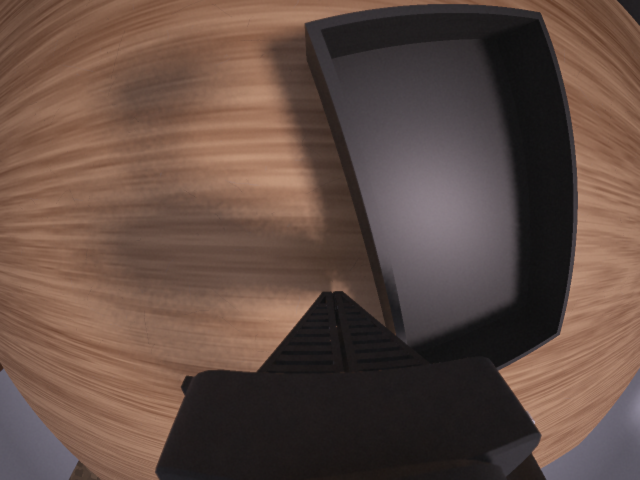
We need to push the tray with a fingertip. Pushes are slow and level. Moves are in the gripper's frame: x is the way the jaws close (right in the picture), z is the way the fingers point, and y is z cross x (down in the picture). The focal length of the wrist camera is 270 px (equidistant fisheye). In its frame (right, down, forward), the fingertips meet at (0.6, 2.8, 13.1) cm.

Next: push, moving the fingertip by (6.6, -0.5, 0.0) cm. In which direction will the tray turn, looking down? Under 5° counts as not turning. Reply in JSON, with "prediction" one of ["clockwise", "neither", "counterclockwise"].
{"prediction": "counterclockwise"}
